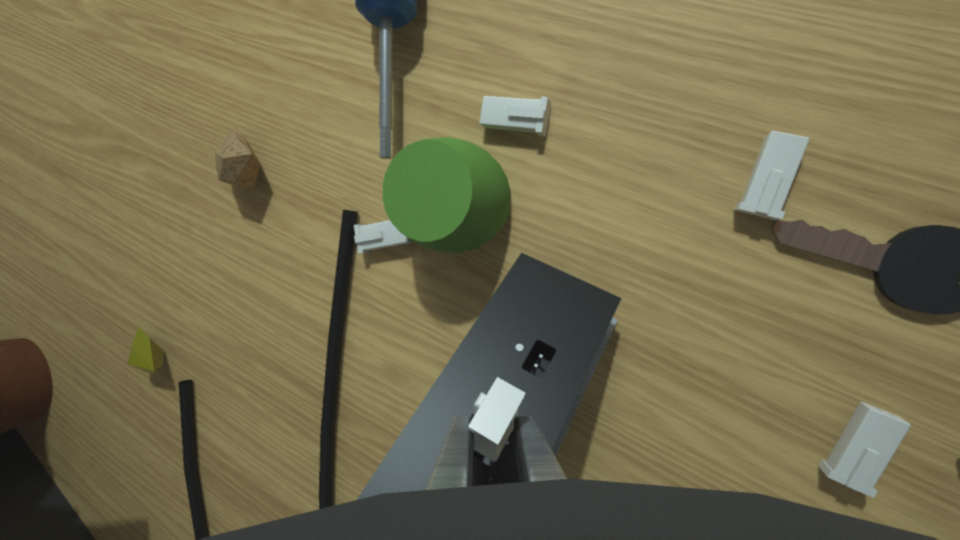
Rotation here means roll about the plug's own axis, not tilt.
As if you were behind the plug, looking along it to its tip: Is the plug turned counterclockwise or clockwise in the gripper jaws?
Clockwise
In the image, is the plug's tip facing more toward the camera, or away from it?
Away
